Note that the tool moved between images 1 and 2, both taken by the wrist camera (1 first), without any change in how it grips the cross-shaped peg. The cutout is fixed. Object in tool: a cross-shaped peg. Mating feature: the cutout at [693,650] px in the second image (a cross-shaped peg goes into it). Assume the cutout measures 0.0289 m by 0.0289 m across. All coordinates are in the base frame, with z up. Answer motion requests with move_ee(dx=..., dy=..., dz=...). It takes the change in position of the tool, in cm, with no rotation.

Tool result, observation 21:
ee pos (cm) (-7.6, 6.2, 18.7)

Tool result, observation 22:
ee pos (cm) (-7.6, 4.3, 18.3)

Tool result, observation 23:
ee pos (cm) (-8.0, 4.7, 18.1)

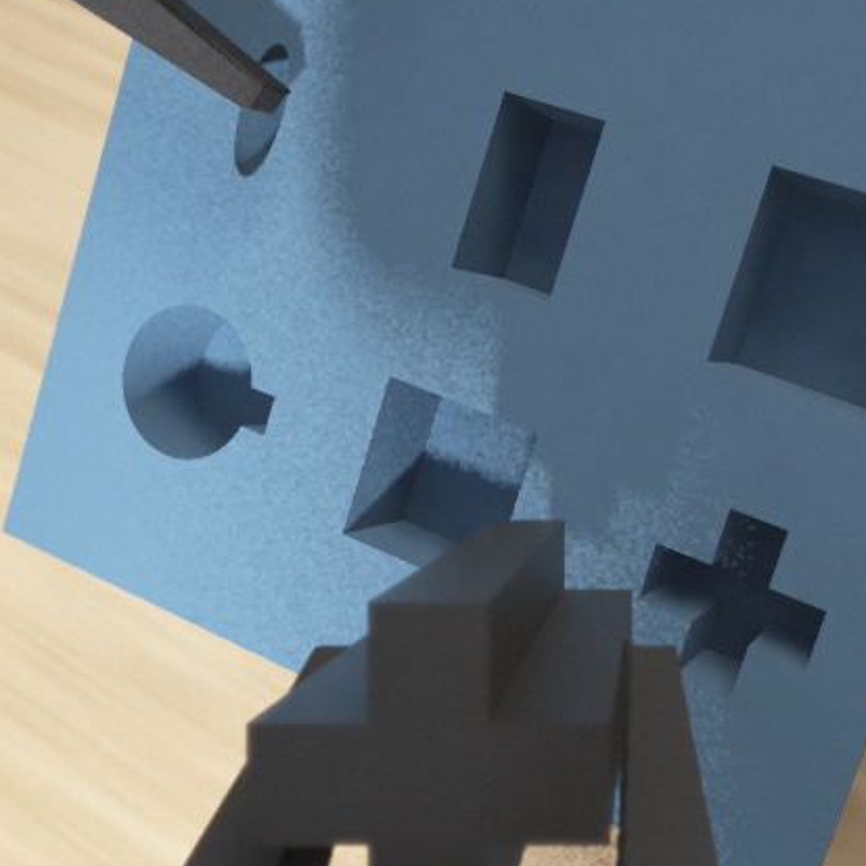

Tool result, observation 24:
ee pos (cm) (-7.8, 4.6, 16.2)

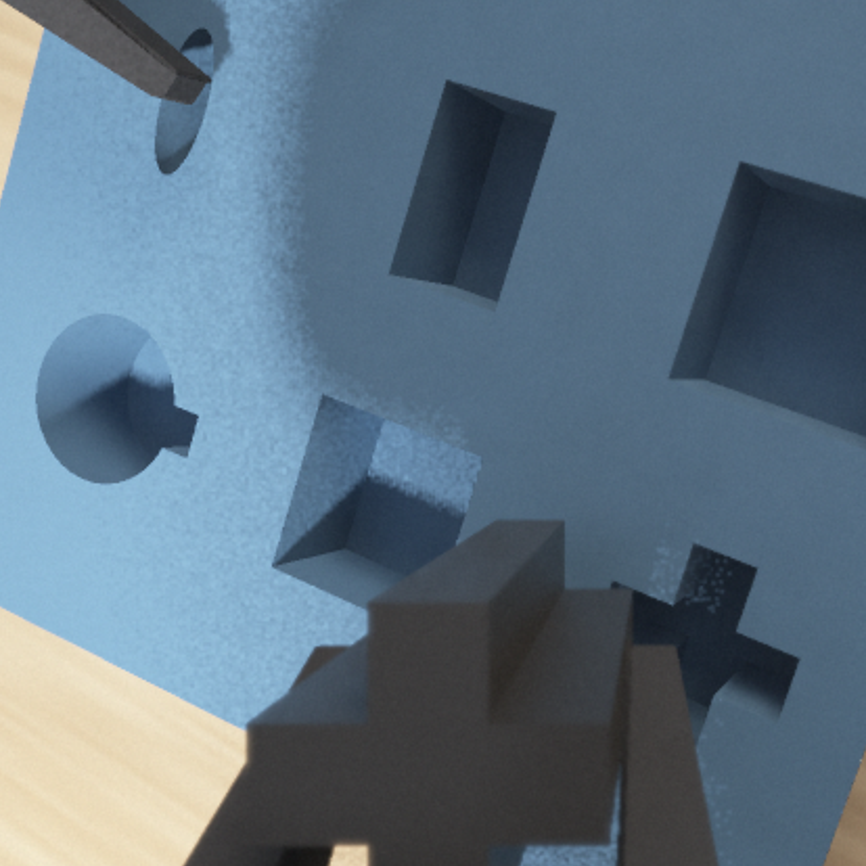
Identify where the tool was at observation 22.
(-7.6, 4.3, 18.3)

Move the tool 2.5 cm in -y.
move_ee(dx=0.0, dy=-2.5, dz=0.0)
